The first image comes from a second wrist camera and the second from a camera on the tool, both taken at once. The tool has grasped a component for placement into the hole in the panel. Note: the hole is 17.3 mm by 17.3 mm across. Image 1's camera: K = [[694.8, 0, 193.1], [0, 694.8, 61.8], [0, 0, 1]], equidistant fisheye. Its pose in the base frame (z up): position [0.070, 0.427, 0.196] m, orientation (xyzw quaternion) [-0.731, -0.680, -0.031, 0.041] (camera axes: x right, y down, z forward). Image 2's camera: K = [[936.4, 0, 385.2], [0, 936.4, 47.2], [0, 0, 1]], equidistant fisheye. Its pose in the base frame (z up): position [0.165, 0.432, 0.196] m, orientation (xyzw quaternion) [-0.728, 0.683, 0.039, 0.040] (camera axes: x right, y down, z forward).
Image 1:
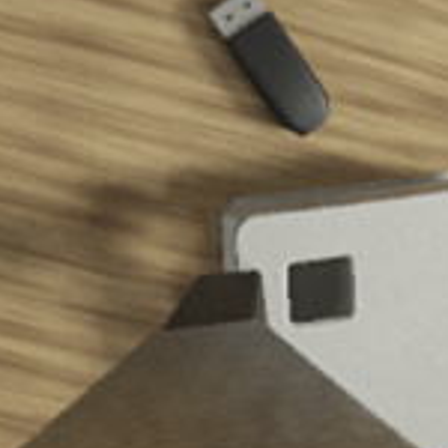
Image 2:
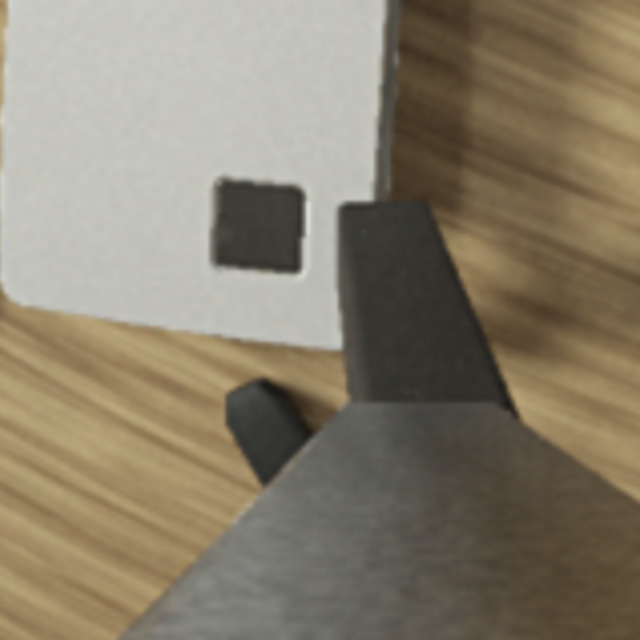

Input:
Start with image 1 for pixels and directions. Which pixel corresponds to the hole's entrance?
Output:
[320, 291]
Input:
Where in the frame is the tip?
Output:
[231, 305]
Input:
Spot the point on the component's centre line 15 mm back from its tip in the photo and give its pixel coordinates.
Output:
[227, 318]
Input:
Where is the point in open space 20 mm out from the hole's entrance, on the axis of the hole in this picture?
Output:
[343, 316]
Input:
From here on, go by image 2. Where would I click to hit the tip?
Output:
[383, 246]
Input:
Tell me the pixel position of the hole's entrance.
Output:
[259, 229]
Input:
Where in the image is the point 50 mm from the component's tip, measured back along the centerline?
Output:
[415, 377]
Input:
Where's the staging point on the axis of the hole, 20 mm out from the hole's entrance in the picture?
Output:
[230, 250]
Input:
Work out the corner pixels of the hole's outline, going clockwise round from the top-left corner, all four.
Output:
[216, 179], [306, 187], [301, 278], [213, 268]
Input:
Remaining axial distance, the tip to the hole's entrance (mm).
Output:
3 mm
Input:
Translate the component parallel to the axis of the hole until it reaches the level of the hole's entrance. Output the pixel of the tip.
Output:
[385, 243]
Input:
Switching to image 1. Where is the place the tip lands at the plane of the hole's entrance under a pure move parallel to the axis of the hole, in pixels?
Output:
[229, 301]
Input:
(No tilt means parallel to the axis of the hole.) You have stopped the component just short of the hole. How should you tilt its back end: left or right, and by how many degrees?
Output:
Right, 12.3°
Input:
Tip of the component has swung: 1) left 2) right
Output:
2
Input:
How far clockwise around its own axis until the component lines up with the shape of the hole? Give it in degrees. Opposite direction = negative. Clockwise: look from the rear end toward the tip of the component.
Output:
3.1
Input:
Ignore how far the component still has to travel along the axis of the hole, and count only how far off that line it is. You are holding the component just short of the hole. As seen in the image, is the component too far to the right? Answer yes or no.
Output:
No
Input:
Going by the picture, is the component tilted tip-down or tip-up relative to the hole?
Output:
tip-down
